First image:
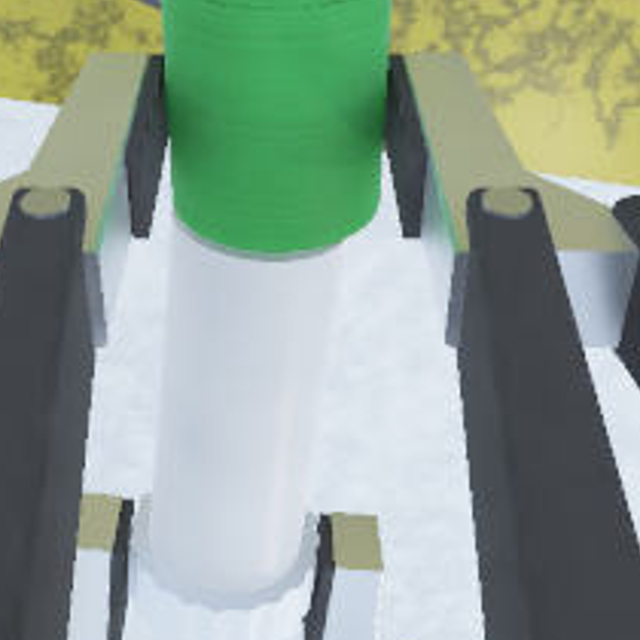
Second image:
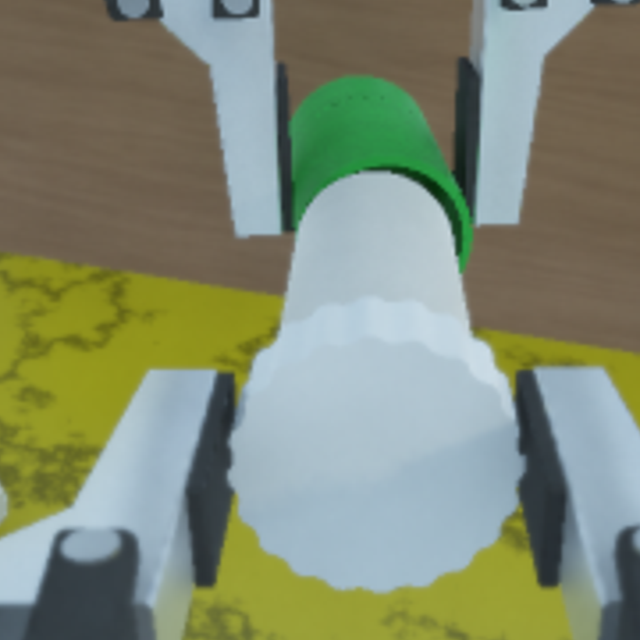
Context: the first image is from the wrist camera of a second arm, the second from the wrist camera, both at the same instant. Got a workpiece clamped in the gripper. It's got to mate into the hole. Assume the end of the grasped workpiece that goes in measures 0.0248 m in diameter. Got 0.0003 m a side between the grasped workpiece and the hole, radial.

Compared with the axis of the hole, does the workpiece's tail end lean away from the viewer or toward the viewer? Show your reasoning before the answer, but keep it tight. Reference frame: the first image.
Tip at (262, 207)
50 mm back along its center line: (230, 484)
If it were straight, that would be at (264, 470)
The difference has a component of 15.9 px toward the viewer
At about 4.9 px/mm, that's 15.9 / 4.9 = 3.2 mm
Its tail end leans asin(3.2 / 50) = 4° that way, so its tip points away from the viewer
Answer: Toward
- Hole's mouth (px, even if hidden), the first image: (276, 193)
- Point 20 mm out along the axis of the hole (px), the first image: (276, 309)
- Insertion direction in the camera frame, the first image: [0.00, -0.89, -0.46]
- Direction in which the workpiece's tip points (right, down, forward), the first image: [0.11, -0.91, -0.39]
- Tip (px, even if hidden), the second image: (374, 246)
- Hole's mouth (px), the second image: (385, 242)
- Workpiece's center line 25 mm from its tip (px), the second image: (374, 306)
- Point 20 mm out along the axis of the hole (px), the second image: (400, 295)
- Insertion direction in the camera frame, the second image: [-0.09, -0.53, 0.84]
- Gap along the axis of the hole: 2.2 mm
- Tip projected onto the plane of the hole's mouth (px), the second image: (373, 241)
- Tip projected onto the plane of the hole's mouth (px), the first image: (262, 193)
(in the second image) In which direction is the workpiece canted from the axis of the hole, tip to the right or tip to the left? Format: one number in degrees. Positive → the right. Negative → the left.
5
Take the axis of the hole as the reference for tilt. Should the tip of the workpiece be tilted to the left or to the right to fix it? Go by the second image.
The tip should be tilted to the left.
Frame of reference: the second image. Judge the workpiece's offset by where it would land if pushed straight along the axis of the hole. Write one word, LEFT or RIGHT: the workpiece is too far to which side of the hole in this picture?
LEFT
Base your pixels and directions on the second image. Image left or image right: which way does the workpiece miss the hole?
Image left
